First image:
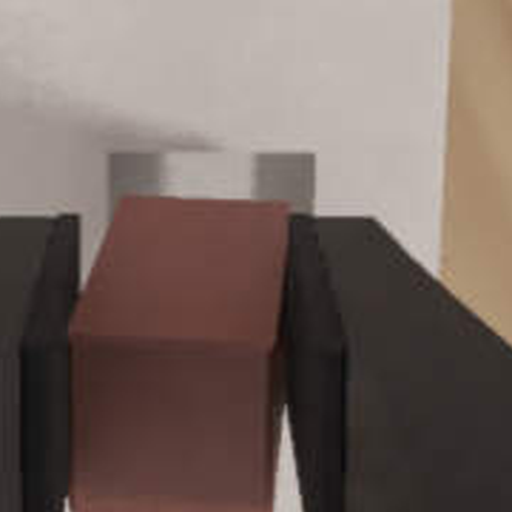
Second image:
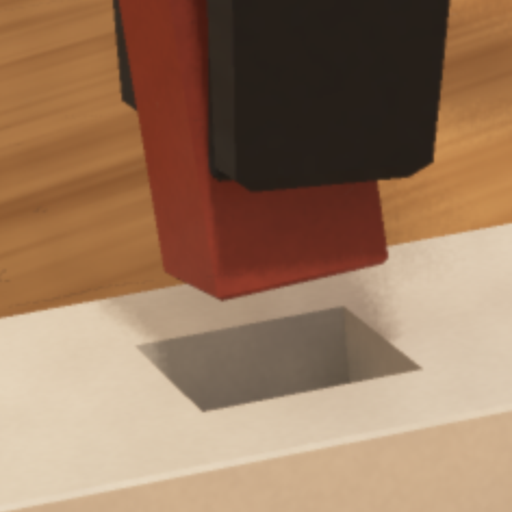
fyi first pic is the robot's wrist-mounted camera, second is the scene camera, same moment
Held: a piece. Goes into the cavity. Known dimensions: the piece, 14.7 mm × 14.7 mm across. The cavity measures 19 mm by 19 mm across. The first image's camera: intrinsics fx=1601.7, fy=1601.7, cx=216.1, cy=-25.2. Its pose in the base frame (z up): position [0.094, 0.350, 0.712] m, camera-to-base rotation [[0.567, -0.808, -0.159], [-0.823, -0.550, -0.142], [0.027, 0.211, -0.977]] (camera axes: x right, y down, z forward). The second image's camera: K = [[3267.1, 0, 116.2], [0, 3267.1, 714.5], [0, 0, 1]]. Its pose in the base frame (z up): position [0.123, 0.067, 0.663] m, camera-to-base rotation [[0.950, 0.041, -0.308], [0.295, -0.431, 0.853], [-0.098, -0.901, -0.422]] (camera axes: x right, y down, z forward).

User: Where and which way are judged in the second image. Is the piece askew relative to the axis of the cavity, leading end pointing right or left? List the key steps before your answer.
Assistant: Leading end at (275, 270)
10 mm back along its center line: (256, 150)
If it were straight, that would be at (265, 152)
The difference has a component of 8.9 px left
At about 12.33 px/mm, that's 8.9 / 12.33 = 0.7 mm
Its tail end leans asin(0.7 / 10) = 4° that way, so its leading end points right
So: Right

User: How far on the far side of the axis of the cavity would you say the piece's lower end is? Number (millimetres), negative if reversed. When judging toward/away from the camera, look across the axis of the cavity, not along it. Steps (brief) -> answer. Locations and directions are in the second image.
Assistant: The second image: leading end at (275, 270), cavity at (275, 357)
The first image: leading end at (206, 275), cavity at (209, 251)
Let g be the gap along the axis, d the offset away from the second image's camera, and s the offset to the right in the second image
s ≈ 0.5 mm
In the second image it looks 7.1 mm out along the axis: 0.95 g + 0.33 d = 7.1
In the first image it looks -0.4 mm across the axis (right is positive): -0.93 d + 0.37 s = -0.4
Solving: g = 7.3 mm, d = 0.6 mm
So: 0.6

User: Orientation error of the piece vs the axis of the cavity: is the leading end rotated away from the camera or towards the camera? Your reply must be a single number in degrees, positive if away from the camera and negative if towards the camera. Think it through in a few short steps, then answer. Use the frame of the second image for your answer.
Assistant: Leading end at (275, 270)
10 mm back along its center line: (256, 150)
If it were straight, that would be at (265, 152)
The difference has a component of 3.4 px away from the camera
At about 3.32 px/mm, that's 3.4 / 3.32 = 1.0 mm
Its tail end leans asin(1.0 / 10) = 6° that way, so its leading end points towards the camera
So: -6

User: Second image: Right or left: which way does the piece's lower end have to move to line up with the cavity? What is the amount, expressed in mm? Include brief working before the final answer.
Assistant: Leading end at (275, 270), cavity at (275, 357)
Gap along the axis ≈ 7.3 mm
Pushed straight in, it lands at (281, 354)
Its miss has a component of 6.5 px right
Scale that way ≈ 12.03 px/mm
Offset = 6.5 / 12.03 = 0.5 mm
So: 0.5 mm left

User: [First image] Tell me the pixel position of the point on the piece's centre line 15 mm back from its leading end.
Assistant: (187, 357)

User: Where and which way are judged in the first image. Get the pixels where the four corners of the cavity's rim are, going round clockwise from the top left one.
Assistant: (105, 151), (316, 152), (310, 347), (105, 347)

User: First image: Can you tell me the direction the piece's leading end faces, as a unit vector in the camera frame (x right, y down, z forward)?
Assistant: [0.09, -0.25, 0.96]

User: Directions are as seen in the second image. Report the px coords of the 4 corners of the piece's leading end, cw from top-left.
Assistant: (171, 276), (325, 241), (382, 264), (222, 301)

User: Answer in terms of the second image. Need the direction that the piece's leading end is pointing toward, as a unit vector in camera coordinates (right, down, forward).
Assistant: [0.17, 0.93, 0.32]

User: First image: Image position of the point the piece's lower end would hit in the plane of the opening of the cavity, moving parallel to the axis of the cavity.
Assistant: (204, 243)
